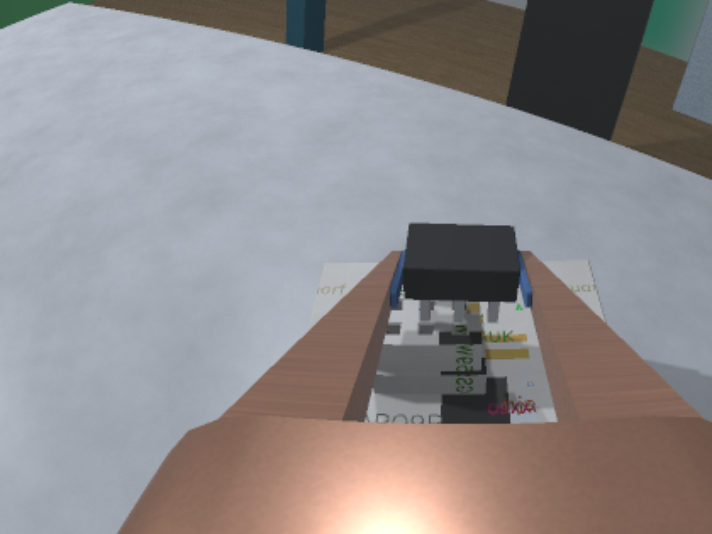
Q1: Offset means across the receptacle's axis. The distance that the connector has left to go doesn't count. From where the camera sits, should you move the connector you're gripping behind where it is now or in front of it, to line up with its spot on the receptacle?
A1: In front

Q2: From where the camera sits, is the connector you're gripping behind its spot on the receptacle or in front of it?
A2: Behind

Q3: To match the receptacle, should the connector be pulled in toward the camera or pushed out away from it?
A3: Pulled in

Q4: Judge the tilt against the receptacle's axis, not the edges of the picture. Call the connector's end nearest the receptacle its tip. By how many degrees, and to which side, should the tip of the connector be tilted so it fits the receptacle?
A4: 2° to the right

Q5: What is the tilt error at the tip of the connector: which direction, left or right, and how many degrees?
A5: Left, 2°

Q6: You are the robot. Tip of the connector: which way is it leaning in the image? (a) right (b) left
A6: b

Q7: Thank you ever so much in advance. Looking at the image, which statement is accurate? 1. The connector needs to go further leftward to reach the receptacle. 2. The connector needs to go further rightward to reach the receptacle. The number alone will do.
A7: 1

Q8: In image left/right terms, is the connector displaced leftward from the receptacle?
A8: No
